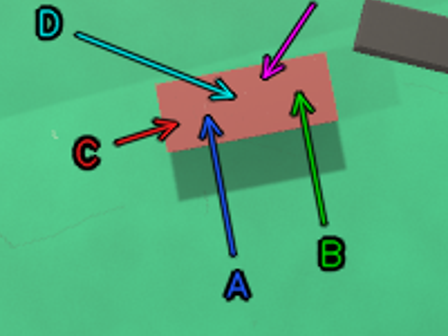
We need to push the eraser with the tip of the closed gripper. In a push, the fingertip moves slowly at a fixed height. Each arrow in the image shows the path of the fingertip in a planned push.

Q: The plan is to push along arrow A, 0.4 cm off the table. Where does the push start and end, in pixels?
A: From (233, 254) to (207, 117)

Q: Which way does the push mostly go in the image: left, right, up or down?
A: up

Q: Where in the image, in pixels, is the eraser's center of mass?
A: (247, 103)

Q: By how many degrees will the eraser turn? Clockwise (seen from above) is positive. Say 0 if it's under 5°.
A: 27
